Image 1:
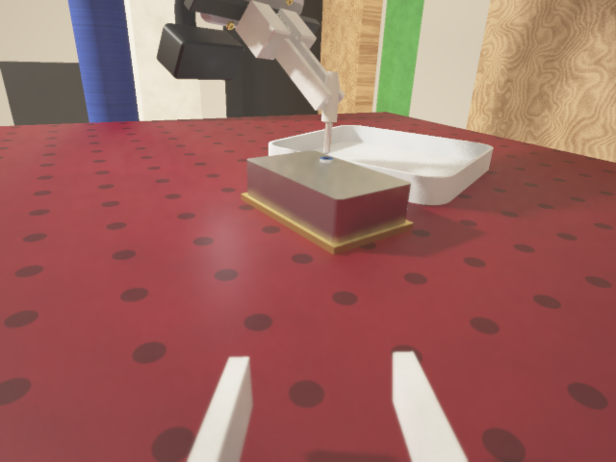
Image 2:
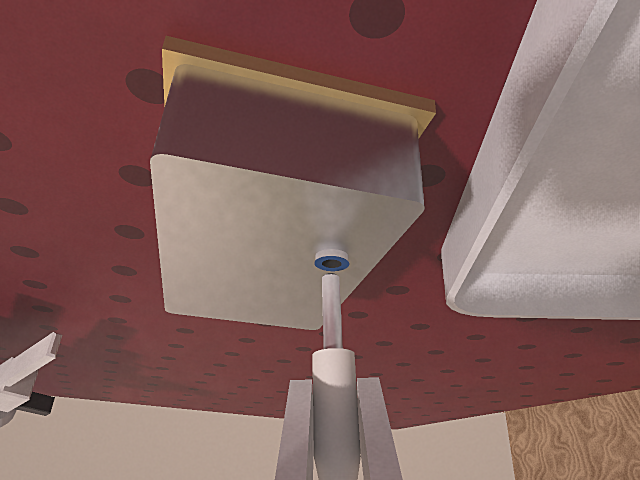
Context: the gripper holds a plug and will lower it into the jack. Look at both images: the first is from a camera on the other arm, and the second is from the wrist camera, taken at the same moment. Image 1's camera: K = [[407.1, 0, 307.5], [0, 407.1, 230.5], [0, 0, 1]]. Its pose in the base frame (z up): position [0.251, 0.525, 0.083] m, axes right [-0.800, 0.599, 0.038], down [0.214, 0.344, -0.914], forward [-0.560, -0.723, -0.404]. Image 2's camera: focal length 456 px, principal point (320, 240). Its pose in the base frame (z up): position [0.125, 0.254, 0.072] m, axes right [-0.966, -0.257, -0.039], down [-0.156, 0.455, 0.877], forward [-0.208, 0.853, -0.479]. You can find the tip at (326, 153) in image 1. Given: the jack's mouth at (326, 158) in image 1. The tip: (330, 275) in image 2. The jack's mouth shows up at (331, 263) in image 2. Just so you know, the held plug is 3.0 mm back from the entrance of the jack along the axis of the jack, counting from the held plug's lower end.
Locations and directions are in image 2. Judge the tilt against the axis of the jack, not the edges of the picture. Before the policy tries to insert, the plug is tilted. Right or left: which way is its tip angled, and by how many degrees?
Left, 4 degrees
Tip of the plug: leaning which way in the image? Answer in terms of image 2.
Left
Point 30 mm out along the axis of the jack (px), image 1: (329, 104)
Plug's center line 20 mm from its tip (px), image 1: (329, 117)
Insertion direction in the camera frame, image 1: [-0.04, 0.91, 0.40]
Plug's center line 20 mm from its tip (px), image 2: (333, 364)
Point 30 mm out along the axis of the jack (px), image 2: (327, 400)
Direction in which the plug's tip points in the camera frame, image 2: [-0.02, -0.87, 0.50]
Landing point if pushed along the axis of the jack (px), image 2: (330, 263)
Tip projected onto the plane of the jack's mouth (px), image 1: (326, 158)
